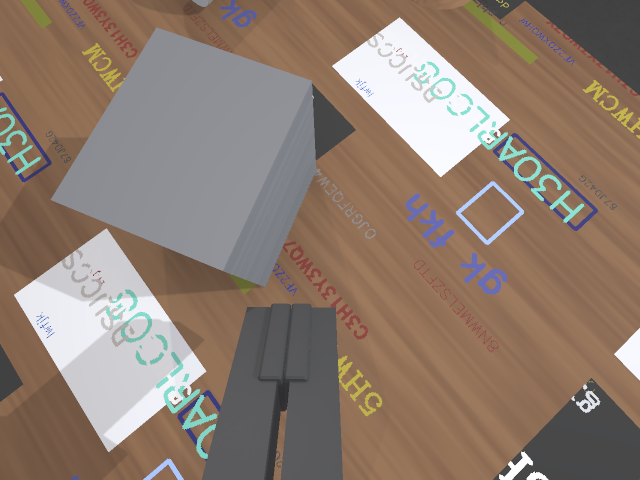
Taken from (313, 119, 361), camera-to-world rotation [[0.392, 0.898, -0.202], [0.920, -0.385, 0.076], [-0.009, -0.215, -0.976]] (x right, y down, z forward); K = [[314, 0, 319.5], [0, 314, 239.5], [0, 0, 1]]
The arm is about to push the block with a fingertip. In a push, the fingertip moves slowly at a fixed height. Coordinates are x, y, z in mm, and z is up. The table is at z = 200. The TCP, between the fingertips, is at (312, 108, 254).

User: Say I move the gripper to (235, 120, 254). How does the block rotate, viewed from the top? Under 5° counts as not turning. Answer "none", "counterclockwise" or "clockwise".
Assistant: counterclockwise
